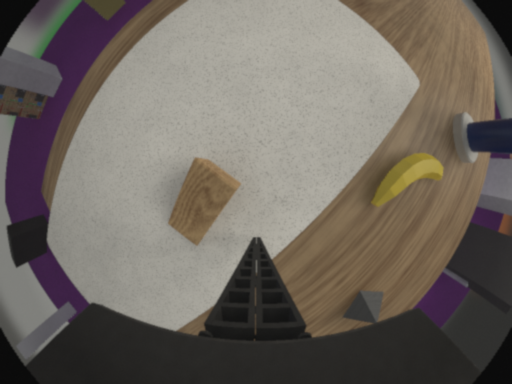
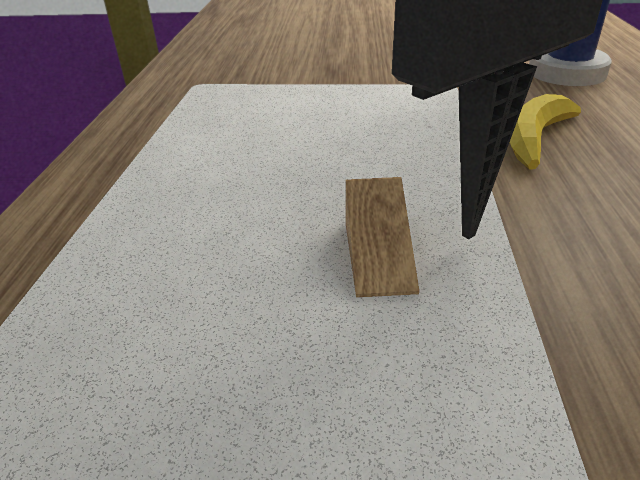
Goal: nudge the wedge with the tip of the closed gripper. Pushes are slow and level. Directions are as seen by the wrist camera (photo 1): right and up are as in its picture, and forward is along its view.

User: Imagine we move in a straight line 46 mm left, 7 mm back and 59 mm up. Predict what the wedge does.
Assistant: It slides, and turns counterclockwise by about 40° (seen from above).

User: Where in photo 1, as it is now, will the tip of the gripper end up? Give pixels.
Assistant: [206, 176]

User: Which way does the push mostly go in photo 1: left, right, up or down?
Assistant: up

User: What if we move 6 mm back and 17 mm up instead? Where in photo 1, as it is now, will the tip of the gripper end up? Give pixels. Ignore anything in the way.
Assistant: [256, 223]
